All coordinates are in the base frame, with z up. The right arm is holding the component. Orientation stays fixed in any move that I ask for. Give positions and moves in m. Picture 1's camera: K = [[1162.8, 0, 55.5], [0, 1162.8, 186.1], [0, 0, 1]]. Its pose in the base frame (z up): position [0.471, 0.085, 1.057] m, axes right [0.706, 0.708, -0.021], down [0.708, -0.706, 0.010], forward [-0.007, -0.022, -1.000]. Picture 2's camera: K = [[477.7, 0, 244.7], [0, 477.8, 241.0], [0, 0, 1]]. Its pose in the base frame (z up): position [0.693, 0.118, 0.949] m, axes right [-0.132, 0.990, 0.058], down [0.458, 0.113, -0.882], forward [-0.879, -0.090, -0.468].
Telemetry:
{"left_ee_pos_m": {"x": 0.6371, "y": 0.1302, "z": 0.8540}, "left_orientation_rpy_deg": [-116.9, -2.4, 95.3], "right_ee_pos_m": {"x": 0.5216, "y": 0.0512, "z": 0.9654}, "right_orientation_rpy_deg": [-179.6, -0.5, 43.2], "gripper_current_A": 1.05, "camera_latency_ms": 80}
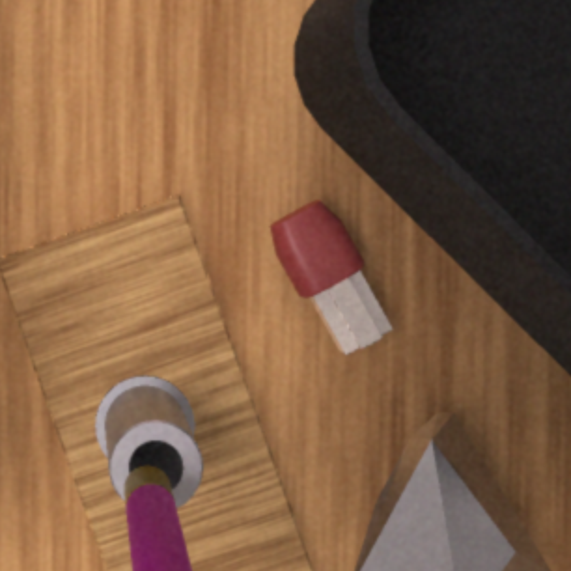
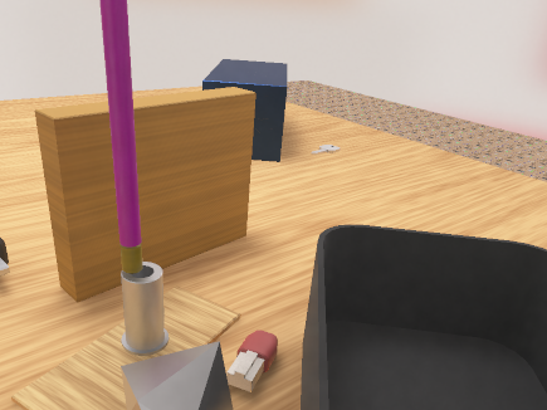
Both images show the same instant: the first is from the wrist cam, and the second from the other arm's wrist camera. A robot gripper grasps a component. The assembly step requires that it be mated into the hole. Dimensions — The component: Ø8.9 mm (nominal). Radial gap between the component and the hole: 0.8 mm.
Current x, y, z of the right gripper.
{"x": 0.5216, "y": 0.0512, "z": 0.9654}

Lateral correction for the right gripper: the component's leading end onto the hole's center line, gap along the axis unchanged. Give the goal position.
{"x": 0.5203, "y": 0.0549, "z": 0.9654}

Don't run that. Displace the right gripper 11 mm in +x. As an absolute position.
{"x": 0.5326, "y": 0.0512, "z": 0.9654}
